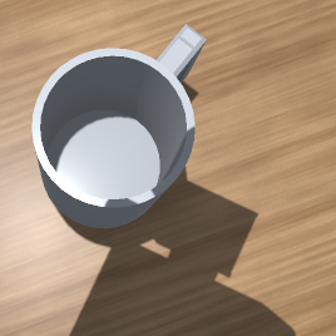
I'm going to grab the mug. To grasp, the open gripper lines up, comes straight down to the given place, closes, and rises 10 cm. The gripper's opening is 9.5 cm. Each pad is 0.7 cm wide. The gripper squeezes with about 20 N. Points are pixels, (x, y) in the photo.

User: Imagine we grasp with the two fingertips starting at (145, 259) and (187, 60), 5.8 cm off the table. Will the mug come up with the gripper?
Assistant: No
